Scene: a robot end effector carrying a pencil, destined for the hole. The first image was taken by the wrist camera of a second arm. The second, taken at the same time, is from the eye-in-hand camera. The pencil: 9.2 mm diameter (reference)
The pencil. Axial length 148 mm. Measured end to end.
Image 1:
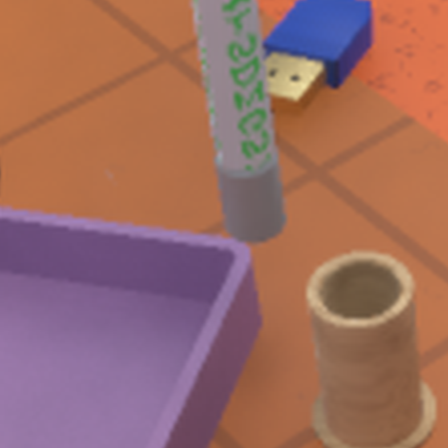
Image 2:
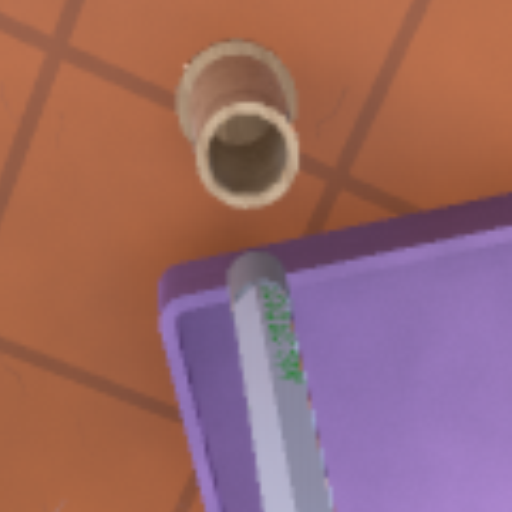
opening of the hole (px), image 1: (359, 288)
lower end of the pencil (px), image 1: (256, 227)
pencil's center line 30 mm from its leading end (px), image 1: (233, 67)
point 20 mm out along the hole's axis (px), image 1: (348, 187)
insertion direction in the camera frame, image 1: [0.08, 0.74, 0.66]
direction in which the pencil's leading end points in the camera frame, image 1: [0.07, 0.74, 0.67]
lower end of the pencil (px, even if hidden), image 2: (256, 278)
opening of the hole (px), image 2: (247, 156)
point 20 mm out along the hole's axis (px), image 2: (256, 198)
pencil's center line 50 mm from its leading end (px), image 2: (280, 407)
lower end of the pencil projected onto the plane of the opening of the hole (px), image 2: (253, 261)
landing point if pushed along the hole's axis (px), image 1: (261, 262)
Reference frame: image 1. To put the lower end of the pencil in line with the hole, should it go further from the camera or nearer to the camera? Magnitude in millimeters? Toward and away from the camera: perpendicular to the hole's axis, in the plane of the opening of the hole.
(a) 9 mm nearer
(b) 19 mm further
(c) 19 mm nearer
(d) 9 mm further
a
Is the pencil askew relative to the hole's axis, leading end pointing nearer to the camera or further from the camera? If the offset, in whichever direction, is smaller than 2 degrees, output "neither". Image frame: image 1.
neither
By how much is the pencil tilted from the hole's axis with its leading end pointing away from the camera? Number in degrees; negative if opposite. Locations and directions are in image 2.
1
